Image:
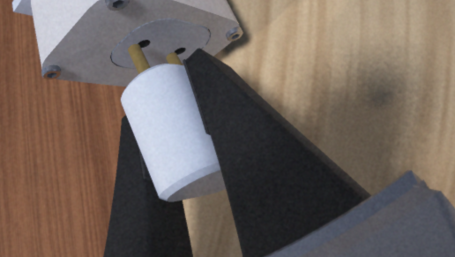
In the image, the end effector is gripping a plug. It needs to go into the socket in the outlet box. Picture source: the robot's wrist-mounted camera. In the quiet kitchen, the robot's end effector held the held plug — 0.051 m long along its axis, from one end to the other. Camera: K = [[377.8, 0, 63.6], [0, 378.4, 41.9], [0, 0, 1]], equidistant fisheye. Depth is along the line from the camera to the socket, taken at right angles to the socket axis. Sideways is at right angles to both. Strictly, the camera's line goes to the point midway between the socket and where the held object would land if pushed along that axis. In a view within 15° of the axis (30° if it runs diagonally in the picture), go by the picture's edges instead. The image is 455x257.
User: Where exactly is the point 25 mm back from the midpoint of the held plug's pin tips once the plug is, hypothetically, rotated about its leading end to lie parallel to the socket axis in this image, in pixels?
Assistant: (175, 116)
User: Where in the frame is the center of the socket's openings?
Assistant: (162, 47)
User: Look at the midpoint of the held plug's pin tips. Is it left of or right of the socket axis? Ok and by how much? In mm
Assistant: 3.7 mm left
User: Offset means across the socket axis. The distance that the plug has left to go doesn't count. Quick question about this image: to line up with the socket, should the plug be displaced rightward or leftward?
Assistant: It should be displaced rightward.
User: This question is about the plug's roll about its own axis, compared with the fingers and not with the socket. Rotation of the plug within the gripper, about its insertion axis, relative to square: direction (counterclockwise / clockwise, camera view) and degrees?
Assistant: counterclockwise, 3°
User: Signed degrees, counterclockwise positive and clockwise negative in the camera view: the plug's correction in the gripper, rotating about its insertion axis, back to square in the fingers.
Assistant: -3°
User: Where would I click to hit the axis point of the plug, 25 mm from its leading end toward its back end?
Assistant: (182, 110)
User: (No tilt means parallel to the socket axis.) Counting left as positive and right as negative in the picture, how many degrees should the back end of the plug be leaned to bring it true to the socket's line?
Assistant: 7°
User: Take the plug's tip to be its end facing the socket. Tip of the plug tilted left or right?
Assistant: Left
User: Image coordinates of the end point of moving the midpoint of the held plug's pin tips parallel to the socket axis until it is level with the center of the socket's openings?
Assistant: (150, 45)
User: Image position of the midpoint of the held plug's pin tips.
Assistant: (153, 51)
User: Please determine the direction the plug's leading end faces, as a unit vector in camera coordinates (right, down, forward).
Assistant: [-0.25, -0.73, 0.64]
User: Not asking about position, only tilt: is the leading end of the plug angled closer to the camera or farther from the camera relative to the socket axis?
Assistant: farther
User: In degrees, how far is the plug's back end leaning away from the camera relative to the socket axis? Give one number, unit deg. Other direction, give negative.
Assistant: -5
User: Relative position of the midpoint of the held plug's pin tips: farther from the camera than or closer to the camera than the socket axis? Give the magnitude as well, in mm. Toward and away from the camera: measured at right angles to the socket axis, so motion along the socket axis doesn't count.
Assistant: 4.6 mm closer
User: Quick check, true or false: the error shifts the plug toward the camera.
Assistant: True
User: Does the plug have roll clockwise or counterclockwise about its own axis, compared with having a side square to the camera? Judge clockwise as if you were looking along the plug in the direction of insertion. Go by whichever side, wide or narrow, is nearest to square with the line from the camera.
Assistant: counterclockwise
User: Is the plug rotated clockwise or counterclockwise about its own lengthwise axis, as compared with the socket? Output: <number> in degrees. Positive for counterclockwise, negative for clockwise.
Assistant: -2
